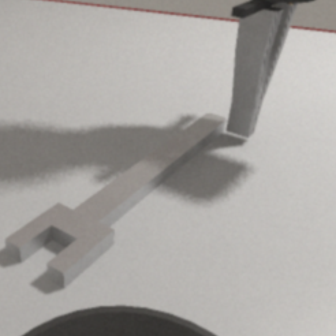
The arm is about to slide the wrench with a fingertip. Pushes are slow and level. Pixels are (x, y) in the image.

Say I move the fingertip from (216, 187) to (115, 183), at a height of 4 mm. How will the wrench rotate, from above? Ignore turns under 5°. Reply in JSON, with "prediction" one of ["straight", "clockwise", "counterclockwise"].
{"prediction": "straight"}
